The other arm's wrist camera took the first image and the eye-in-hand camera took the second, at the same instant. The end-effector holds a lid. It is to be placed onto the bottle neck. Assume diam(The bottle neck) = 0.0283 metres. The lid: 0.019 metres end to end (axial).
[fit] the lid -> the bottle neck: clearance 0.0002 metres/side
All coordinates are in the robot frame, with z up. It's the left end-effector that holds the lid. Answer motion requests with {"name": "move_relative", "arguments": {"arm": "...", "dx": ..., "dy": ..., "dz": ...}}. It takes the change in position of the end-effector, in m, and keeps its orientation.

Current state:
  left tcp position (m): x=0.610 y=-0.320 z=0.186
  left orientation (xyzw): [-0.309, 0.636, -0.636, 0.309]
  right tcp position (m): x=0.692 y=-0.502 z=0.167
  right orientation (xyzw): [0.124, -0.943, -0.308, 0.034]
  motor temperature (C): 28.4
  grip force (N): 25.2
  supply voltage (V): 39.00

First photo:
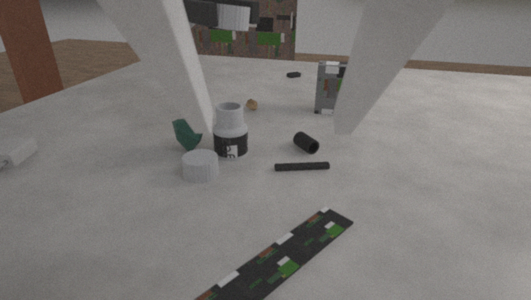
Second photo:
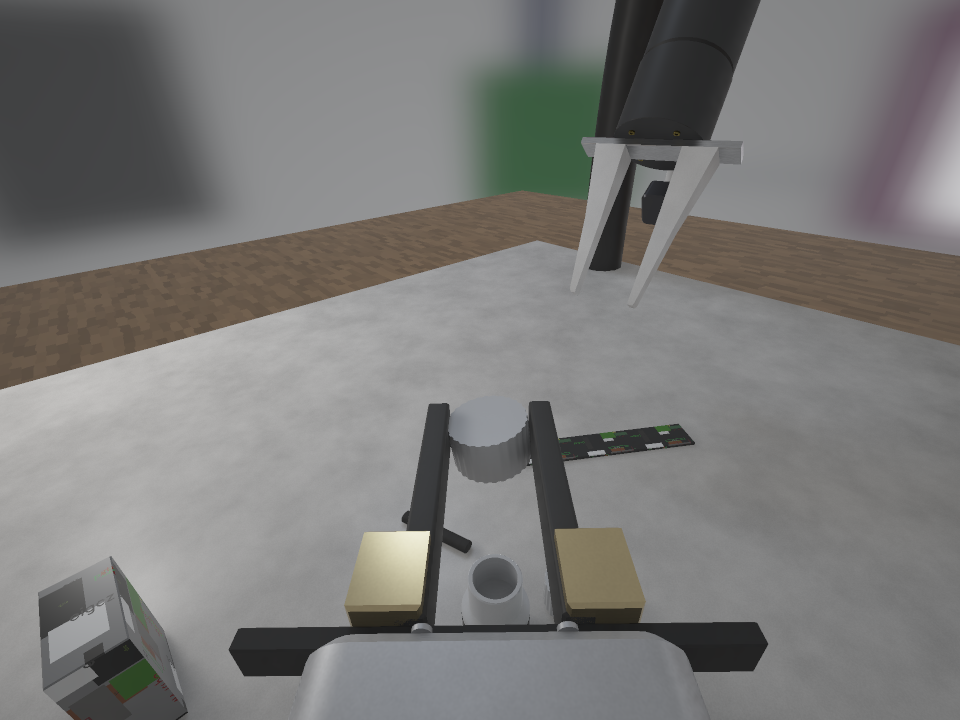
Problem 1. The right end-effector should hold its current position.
{"name": "move_relative", "arguments": {"arm": "right", "dx": 0.000, "dy": 0.000, "dz": 0.000}}
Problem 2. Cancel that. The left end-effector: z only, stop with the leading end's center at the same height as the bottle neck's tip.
{"name": "move_relative", "arguments": {"arm": "left", "dx": 0.000, "dy": 0.000, "dz": -0.076}}
